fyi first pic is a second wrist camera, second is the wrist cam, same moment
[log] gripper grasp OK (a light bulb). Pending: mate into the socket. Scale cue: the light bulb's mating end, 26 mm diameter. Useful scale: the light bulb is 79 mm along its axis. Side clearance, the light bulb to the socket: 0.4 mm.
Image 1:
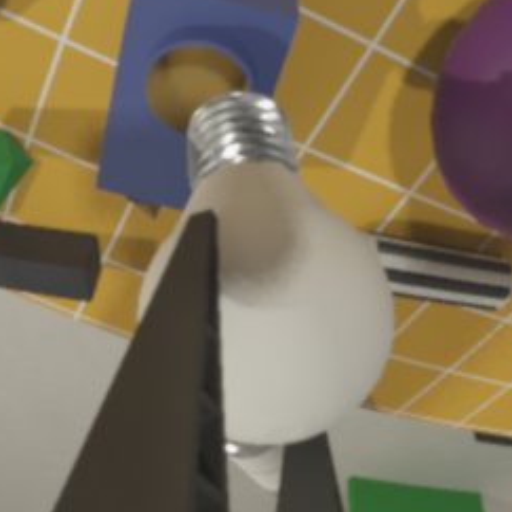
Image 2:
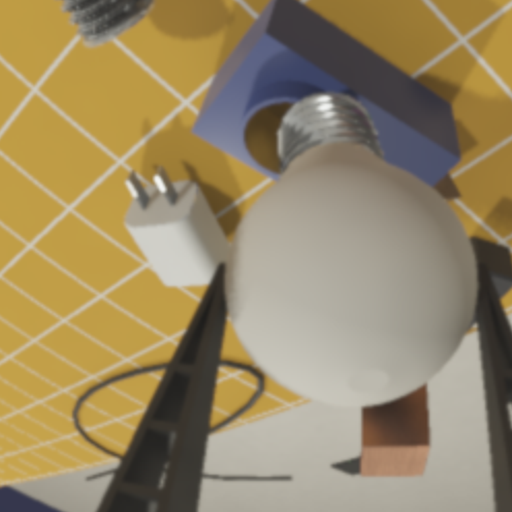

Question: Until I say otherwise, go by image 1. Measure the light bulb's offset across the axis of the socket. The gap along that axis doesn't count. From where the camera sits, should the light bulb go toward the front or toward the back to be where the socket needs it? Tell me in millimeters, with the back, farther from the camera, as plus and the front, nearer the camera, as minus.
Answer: -5.6 mm
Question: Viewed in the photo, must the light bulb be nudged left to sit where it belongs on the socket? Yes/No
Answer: Yes
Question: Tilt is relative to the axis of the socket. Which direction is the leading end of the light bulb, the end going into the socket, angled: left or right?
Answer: left
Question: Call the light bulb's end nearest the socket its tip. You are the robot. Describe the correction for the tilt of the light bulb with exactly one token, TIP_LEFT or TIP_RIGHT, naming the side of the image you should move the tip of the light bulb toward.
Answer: TIP_RIGHT
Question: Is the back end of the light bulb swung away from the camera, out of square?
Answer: Yes
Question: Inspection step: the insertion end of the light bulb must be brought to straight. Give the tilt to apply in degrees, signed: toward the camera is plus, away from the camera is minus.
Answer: -4.2°
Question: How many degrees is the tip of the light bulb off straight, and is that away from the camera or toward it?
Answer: 4.2°, toward the camera
